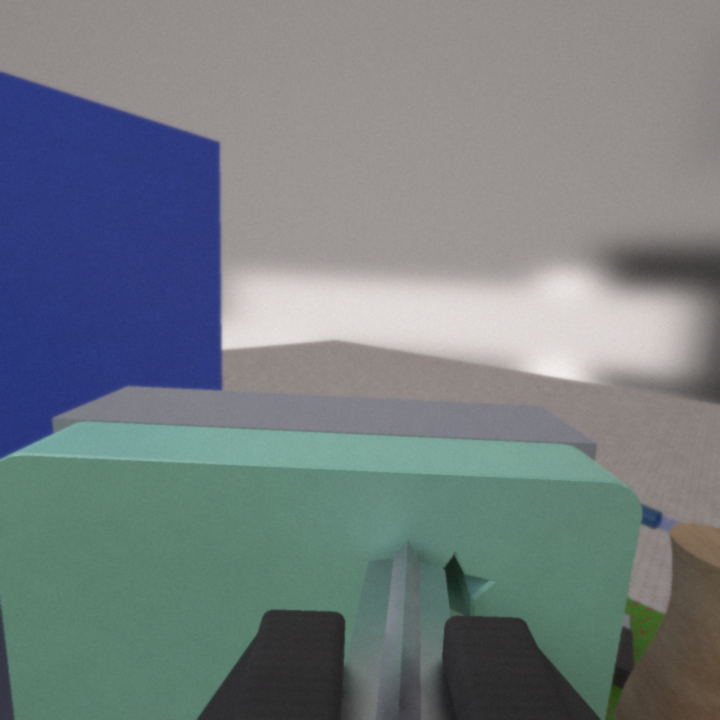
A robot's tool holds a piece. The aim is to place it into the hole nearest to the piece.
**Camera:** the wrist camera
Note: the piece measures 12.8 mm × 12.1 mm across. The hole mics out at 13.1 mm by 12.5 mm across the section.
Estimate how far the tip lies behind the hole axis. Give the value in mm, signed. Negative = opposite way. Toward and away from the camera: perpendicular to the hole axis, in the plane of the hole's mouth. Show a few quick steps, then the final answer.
Tip at [405, 577], hole at [451, 592]
Gap along the axis ≈ 2.2 mm
Pushed straight in, it lands at [404, 568]
Its miss has a component of 32.5 px toward the viewer
Scale that way ≈ 5.09 px/mm
Offset = 32.5 / 5.09 = 6.4 mm
Answer: -6.4

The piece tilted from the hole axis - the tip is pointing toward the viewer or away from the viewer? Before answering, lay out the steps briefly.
Tip at [405, 577]
20 mm back along its center line: [400, 668]
If it were straight, that would be at [423, 692]
The difference has a component of 24.6 px toward the viewer
At about 7.08 px/mm, that's 24.6 / 7.08 = 3.5 mm
Its tail end leans asin(3.5 / 20) = 10° that way, so its tip points away from the viewer
Answer: Away

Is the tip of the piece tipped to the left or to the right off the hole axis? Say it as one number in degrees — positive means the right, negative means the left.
6

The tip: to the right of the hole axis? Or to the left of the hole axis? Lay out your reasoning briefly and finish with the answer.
Tip at [405, 577], hole at [451, 592]
Gap along the axis ≈ 2.2 mm
Pushed straight in, it lands at [404, 568]
Its miss has a component of 40.9 px to the left
Scale that way ≈ 5.73 px/mm
Offset = 40.9 / 5.73 = 7.1 mm
Answer: Left

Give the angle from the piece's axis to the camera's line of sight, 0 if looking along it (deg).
29°

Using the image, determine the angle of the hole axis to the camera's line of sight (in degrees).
41°
